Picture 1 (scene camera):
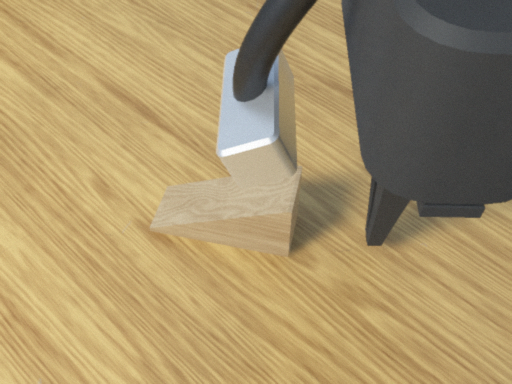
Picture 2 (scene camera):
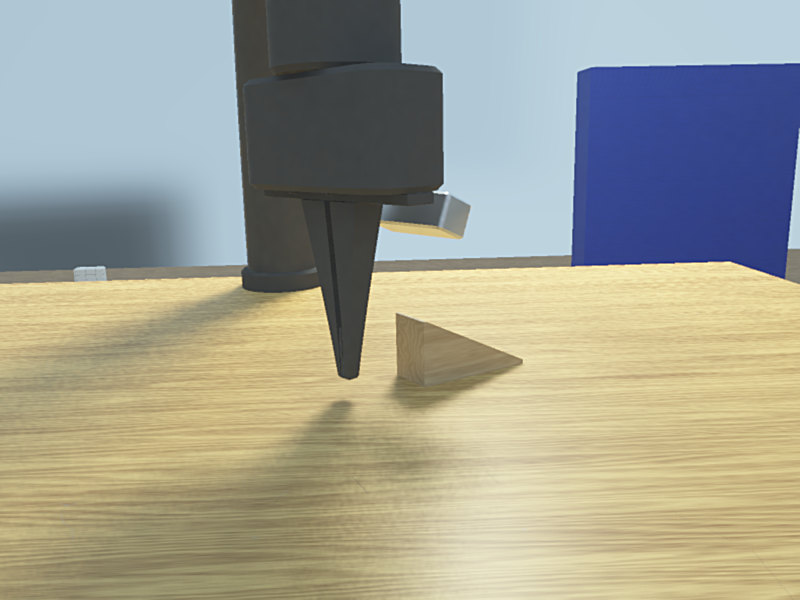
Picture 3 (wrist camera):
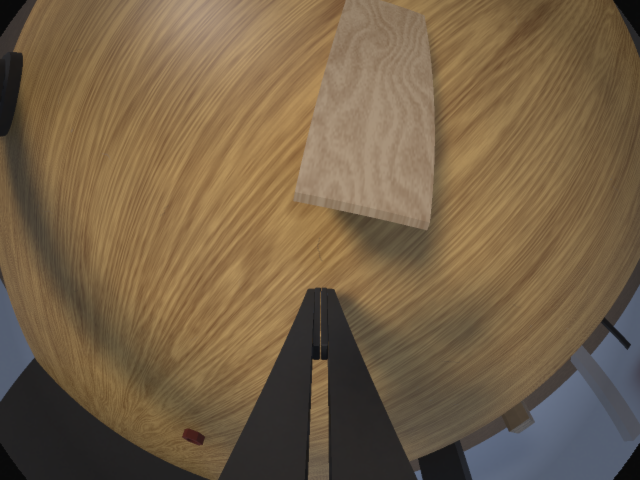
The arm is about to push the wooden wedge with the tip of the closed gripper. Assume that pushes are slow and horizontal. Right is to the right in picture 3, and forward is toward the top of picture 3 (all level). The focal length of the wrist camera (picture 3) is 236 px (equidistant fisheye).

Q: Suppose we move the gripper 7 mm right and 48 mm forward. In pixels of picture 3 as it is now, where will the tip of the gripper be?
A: (342, 174)

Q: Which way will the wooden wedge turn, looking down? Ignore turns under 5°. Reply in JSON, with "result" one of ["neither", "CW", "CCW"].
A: {"result": "neither"}

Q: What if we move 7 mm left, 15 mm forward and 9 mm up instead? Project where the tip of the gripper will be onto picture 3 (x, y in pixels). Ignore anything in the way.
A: (301, 274)
